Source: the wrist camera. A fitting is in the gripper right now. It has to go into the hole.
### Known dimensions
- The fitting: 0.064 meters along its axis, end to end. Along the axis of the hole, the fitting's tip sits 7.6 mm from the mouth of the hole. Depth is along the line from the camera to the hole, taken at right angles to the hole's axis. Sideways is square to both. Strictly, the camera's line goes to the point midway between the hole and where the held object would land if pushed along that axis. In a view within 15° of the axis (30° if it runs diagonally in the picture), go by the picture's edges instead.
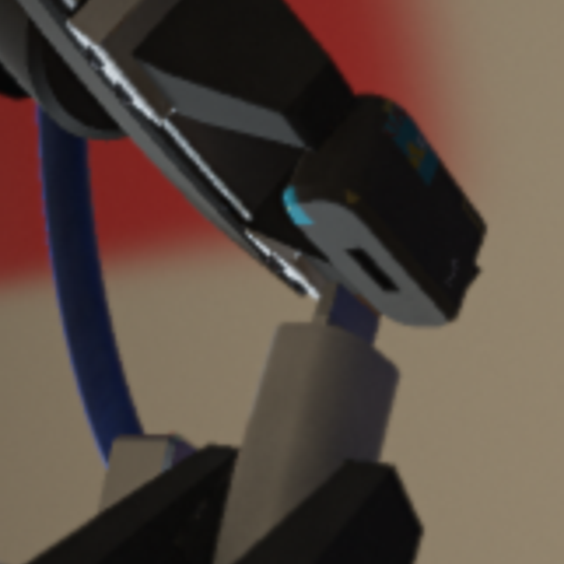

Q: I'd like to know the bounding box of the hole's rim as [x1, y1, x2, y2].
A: [345, 249, 401, 291]
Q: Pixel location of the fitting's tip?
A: [353, 301]
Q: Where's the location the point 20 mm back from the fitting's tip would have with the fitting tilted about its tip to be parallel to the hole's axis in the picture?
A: [305, 450]
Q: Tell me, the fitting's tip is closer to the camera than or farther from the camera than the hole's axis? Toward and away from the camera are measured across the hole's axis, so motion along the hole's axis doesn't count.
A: Closer
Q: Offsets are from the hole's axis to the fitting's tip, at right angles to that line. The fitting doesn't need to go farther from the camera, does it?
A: Yes, it does.
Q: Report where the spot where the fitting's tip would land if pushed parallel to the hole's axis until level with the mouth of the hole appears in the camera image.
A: [372, 250]
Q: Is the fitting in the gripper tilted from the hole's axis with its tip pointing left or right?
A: Left
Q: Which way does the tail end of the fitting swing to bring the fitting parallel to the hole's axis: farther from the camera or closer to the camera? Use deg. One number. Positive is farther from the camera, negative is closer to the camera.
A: -1
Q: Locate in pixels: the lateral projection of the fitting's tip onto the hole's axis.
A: [355, 321]
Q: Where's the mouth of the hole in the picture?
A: [373, 270]
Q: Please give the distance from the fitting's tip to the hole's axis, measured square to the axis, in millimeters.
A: 5.9 mm
